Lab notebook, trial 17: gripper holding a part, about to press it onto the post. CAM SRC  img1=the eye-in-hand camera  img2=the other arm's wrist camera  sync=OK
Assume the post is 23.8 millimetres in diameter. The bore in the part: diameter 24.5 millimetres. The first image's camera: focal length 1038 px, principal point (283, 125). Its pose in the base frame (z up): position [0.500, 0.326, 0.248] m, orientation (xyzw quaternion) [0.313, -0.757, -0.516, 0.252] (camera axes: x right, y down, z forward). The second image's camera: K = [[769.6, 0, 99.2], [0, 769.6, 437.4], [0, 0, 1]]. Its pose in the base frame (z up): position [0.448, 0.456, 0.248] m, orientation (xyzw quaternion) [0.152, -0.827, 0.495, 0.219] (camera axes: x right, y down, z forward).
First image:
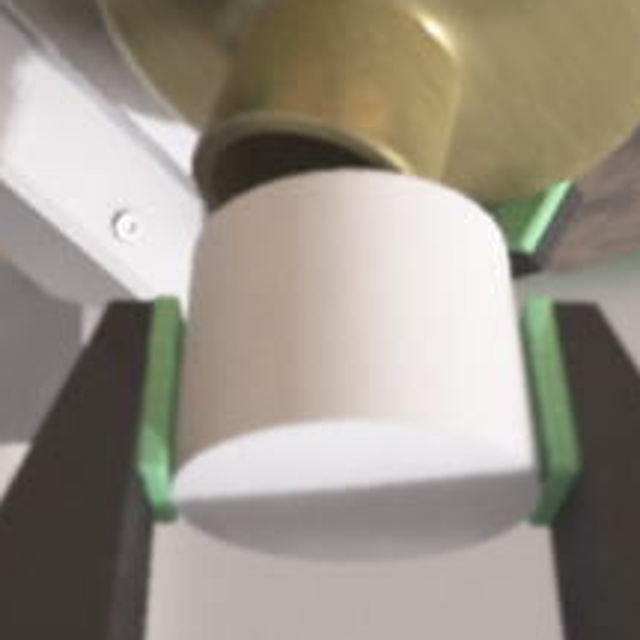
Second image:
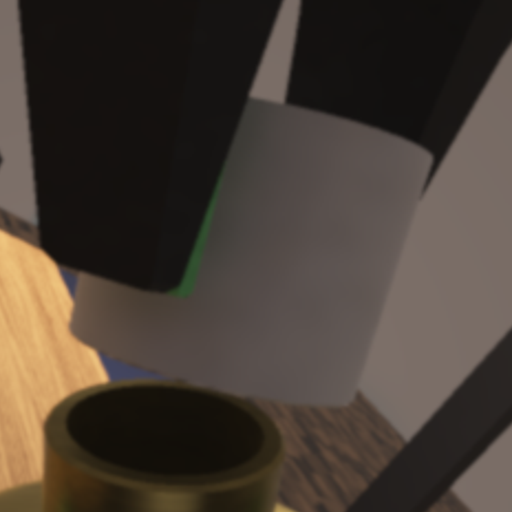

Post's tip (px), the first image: (306, 200)
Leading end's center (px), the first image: (347, 264)
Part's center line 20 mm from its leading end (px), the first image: (353, 476)
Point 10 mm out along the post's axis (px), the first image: (278, 286)
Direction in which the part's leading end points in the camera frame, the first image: [0.01, -0.76, 0.66]
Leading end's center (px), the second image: (208, 361)
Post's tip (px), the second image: (164, 425)
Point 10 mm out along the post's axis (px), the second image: (174, 328)
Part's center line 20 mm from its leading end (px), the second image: (264, 151)
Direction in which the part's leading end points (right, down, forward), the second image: [-0.22, 0.93, 0.28]
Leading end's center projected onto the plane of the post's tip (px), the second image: (202, 412)
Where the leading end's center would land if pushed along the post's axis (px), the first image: (360, 217)
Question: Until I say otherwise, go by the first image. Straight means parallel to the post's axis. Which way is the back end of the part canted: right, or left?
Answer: It's canted right.
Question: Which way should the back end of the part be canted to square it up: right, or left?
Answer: It should be canted left.
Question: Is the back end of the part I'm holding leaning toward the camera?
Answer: Yes.
